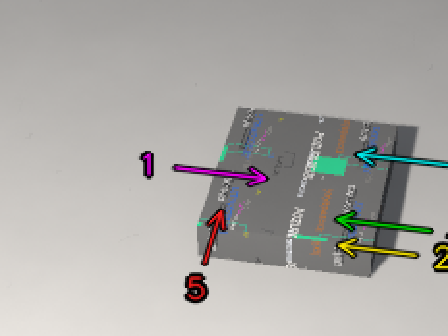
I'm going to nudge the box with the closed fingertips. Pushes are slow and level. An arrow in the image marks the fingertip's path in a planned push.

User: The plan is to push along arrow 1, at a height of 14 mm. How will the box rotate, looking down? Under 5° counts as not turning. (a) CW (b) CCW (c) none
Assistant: c

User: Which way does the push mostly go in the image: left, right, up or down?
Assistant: right

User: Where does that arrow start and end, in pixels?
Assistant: From (175, 167) to (265, 178)
